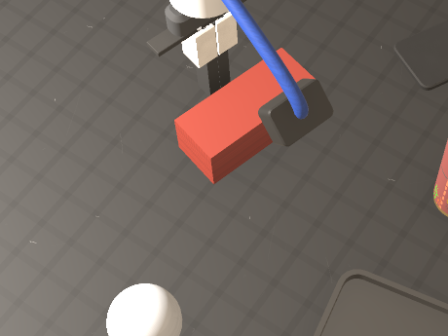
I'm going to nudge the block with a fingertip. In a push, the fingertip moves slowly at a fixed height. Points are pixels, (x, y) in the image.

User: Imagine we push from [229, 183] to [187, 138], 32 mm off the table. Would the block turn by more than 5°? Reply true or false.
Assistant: true
